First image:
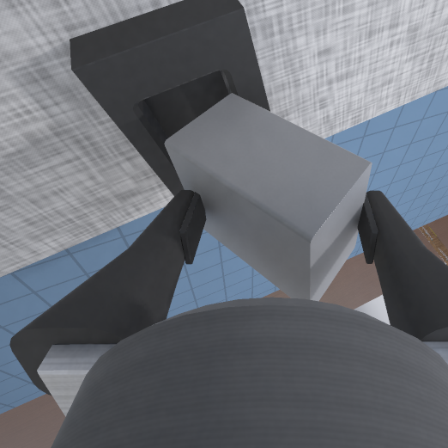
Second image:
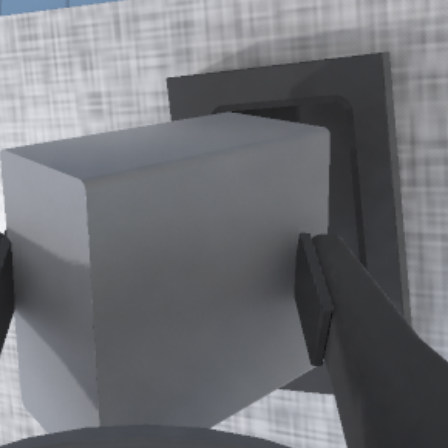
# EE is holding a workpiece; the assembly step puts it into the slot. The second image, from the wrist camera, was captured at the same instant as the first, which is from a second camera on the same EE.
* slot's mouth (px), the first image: (206, 136)
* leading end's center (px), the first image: (216, 165)
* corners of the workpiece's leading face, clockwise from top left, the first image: (163, 141), (233, 91), (251, 180), (201, 228)
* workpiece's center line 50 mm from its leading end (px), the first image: (317, 231)
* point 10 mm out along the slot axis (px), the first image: (212, 152)
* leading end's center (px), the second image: (272, 232)
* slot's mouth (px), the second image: (287, 214)
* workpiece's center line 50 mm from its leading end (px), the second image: (88, 297)
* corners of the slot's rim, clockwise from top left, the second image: (215, 113), (343, 101), (363, 321), (238, 314)
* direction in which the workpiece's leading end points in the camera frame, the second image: [0.78, -0.15, 0.61]
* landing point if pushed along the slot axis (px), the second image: (290, 214)
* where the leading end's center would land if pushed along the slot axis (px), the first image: (204, 136)
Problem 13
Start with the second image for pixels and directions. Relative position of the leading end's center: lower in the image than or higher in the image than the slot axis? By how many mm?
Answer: higher, 0.2 mm
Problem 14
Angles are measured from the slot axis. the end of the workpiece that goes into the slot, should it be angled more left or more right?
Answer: left
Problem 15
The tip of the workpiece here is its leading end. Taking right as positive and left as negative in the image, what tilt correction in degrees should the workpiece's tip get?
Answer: -28°
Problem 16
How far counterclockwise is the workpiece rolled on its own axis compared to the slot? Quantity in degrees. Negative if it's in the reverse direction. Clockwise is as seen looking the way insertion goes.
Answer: -8
